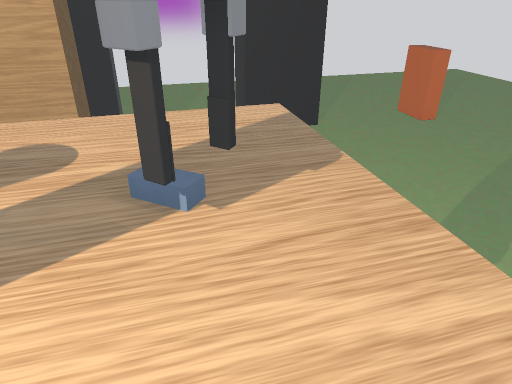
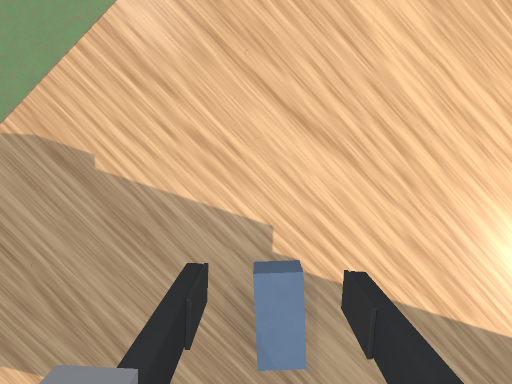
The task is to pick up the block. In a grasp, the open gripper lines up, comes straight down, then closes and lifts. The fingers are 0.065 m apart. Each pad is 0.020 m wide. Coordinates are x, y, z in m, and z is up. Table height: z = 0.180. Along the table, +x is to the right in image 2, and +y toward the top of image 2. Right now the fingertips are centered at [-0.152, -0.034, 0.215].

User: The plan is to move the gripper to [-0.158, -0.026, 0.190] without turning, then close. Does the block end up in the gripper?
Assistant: No.

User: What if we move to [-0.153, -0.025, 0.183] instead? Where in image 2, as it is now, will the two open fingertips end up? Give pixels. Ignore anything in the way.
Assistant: [214, 246] and [327, 252]

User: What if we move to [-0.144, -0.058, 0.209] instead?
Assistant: [227, 323] and [354, 329]

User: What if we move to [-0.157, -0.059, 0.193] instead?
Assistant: [206, 310] and [323, 316]
